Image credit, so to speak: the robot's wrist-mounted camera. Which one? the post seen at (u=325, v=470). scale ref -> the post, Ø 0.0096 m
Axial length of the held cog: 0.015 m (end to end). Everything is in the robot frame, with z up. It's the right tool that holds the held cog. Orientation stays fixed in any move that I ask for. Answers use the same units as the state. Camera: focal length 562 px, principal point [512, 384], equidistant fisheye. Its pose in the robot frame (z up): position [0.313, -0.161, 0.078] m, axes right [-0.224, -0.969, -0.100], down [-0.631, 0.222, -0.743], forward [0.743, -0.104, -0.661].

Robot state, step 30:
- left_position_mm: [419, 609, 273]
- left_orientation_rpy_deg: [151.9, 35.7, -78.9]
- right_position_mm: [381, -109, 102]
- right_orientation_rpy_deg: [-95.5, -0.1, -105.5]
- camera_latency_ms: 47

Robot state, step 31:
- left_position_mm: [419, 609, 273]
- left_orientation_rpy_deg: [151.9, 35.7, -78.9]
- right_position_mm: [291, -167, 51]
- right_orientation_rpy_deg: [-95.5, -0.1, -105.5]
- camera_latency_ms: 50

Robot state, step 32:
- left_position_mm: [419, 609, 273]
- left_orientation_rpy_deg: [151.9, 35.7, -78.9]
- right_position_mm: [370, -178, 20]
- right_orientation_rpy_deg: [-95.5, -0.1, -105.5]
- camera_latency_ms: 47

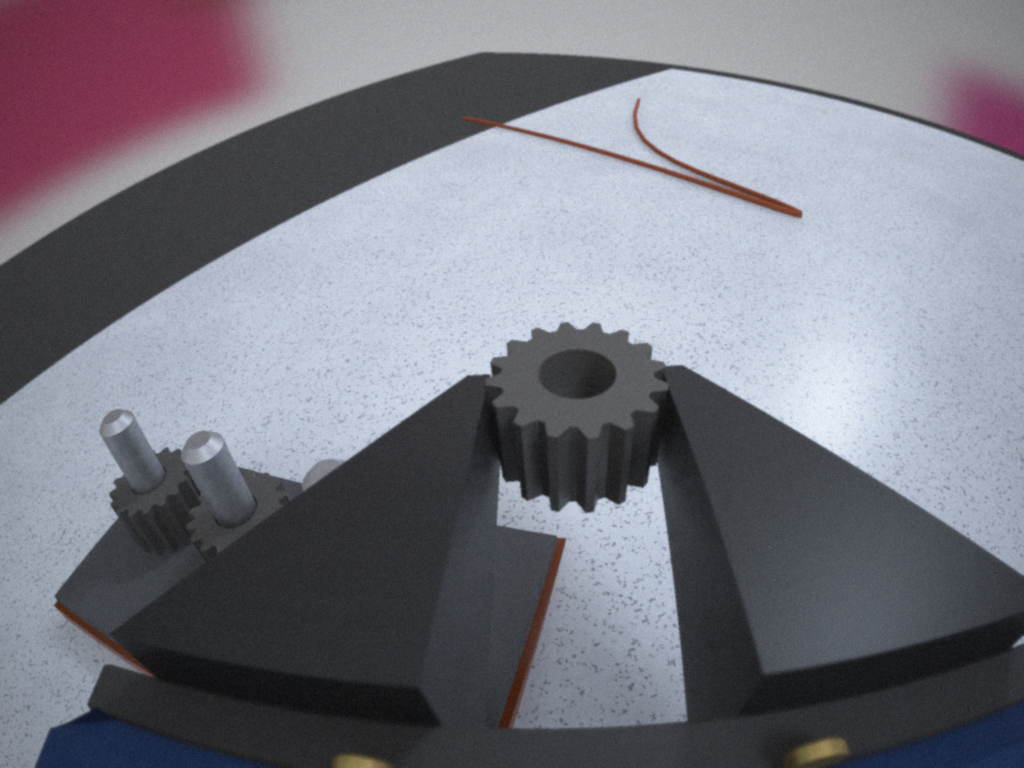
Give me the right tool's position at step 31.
[291, -167, 51]
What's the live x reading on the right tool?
370
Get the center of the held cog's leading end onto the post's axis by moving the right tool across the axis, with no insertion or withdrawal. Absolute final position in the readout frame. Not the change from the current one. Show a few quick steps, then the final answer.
Now at [370, -178, 20]
Move by [10, 39, 1]
x: 370 + 10 = 380
y: -178 + 39 = -139
z: 20 + 1 = 21
Answer: [380, -139, 21]
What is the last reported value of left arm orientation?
[151.9, 35.7, -78.9]
